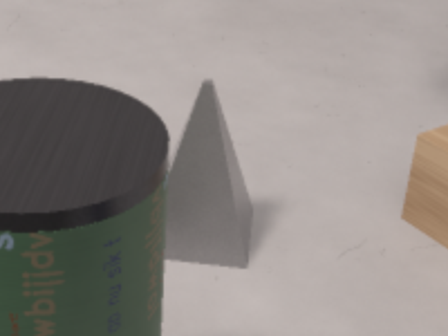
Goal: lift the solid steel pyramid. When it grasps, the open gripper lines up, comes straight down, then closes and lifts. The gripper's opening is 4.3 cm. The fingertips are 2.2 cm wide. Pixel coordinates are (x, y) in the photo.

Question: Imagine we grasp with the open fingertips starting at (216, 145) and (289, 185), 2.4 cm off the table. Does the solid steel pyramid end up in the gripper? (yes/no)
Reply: no
